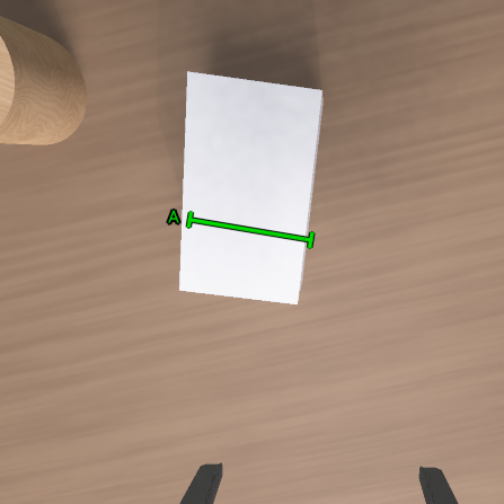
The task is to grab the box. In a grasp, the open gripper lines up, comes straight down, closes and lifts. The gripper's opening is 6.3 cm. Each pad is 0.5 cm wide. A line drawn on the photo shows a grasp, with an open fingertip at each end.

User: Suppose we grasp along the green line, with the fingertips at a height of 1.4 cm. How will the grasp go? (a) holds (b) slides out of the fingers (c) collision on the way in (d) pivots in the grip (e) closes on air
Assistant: a
